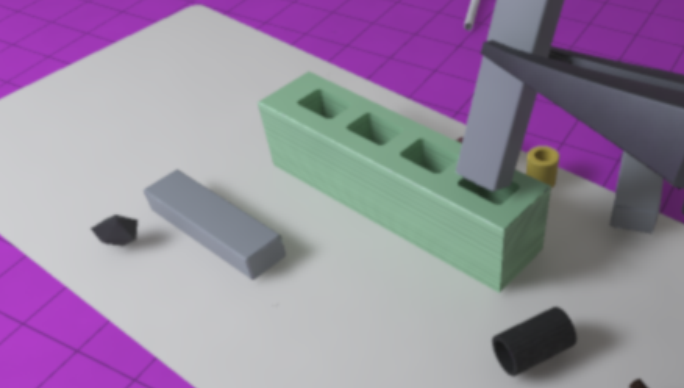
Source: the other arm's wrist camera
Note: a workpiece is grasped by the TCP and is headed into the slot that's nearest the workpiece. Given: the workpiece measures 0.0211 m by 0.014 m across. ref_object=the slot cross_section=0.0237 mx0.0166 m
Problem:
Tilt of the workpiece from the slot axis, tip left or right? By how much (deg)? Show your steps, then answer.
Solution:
Tip at (482, 180)
50 mm back along its center line: (514, 59)
If it were straight, that would be at (486, 72)
The difference has a component of 28.2 px right
At about 2.66 px/mm, that's 28.2 / 2.66 = 10.6 mm
Its top leans asin(10.6 / 50) = 12° that way, so its tip points left
Answer: Left, 12 degrees

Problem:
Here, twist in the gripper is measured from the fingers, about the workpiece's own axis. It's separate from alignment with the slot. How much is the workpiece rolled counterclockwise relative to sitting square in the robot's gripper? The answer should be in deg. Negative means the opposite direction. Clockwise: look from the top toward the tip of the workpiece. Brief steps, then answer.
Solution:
Across its tip, its midline runs from (464, 171) to (501, 189)
Square in the fingers, that would run from (464, 171) to (501, 189)
So it's rolled about 0°
Answer: 0

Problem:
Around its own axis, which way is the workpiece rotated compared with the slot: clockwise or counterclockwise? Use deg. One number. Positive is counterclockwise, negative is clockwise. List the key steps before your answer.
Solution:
Across its tip, its midline runs from (464, 171) to (501, 189)
Matched to the slot, that would run from (464, 171) to (501, 189)
So it's rolled about 0°
Answer: 0

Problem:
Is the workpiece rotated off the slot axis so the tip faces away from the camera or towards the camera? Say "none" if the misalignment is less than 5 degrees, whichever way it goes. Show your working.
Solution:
If it were straight, the workpiece would be seen about 51° from end-on
It's seen about 70° from end-on
Its top leans 70 - 51 = 19° away from the camera, so its tip points towards the camera
Answer: Towards

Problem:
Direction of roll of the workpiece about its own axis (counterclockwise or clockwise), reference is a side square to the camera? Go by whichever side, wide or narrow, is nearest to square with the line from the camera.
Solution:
Clockwise

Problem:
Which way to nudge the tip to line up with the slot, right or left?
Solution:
Right
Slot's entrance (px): (488, 185)
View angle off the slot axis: 51 degrees
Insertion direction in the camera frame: [0.00, 0.62, 0.79]
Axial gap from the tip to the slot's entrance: 2.4 mm
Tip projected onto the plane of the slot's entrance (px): (482, 184)
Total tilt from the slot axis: 22 degrees
